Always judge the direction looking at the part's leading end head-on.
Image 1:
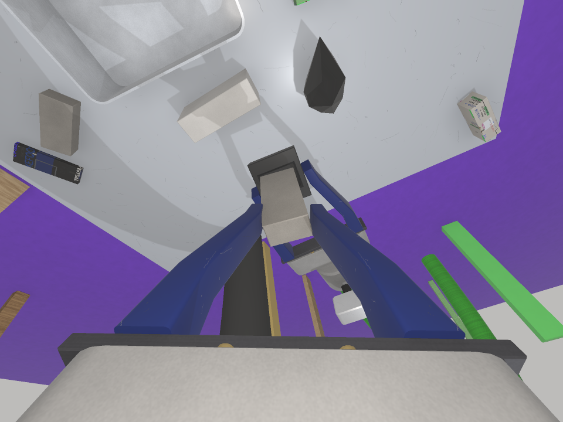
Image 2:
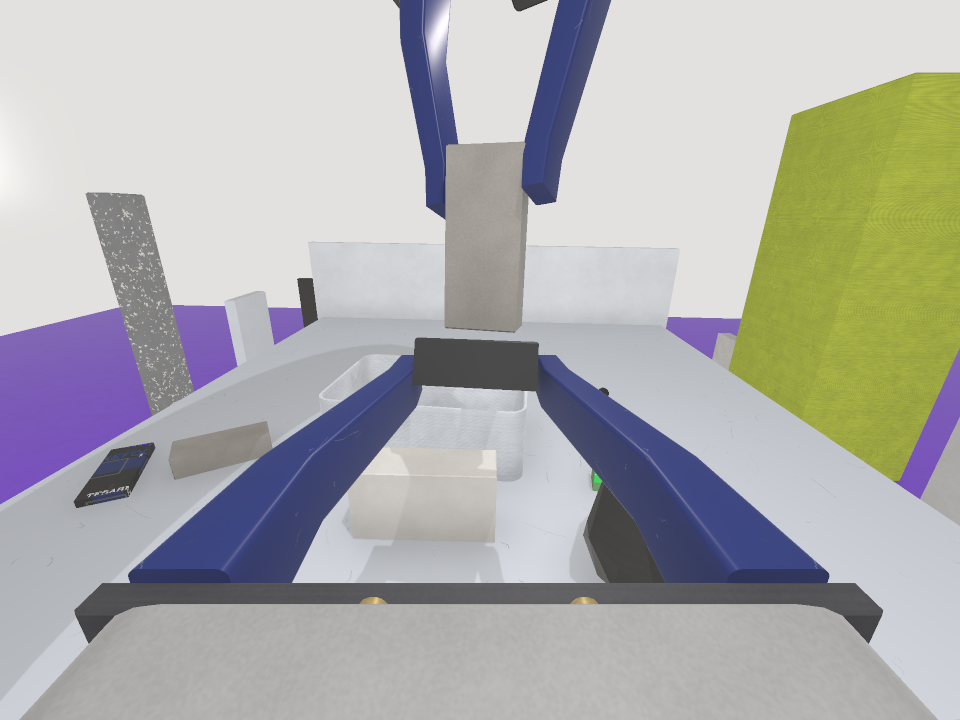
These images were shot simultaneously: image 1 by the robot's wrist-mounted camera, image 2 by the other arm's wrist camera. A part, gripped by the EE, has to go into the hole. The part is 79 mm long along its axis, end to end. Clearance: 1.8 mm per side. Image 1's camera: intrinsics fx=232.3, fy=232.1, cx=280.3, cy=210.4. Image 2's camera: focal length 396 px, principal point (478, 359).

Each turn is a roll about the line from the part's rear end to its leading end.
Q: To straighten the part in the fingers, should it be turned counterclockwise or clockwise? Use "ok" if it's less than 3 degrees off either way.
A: counterclockwise
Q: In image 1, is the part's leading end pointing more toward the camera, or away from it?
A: away
